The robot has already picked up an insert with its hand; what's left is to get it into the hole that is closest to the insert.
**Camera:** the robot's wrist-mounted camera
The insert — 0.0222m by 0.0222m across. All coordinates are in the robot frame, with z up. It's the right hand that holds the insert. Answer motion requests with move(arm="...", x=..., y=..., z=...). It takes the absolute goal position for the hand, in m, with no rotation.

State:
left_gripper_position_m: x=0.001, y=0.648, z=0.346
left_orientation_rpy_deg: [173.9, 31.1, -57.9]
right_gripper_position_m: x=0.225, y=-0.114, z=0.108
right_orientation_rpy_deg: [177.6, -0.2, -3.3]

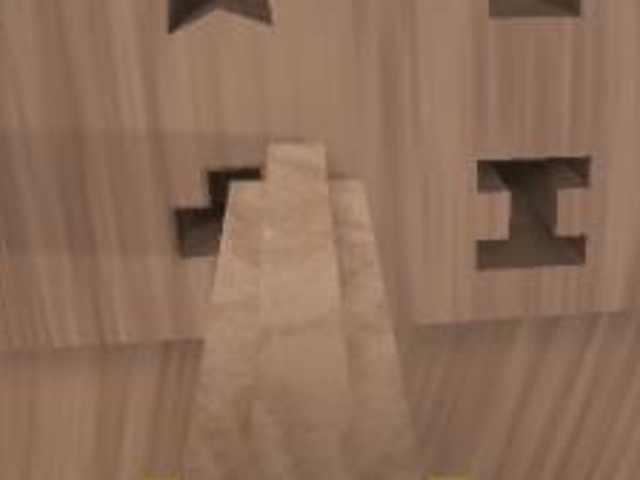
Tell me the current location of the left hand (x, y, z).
x=0.001, y=0.648, z=0.346
